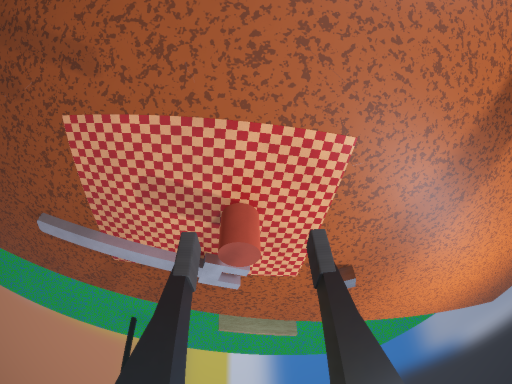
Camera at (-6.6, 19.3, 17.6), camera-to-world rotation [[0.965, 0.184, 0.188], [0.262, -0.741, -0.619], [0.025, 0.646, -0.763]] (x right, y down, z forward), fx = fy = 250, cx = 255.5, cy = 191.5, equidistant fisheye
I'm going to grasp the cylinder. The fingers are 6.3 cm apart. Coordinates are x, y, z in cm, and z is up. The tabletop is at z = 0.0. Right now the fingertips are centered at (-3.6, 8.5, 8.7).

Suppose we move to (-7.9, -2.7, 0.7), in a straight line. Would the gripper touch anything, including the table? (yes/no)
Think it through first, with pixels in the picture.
Path of the gripper's tip: (253, 240) to (187, 238)
Height above the table: 8.7 cm to 0.7 cm
After 7.1 cm, a finger hits the cylinder at (253, 244).
Answer: yes

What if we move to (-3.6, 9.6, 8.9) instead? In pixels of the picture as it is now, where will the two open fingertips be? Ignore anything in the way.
(200, 232) and (316, 229)

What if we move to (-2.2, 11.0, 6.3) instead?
(232, 187) and (336, 185)
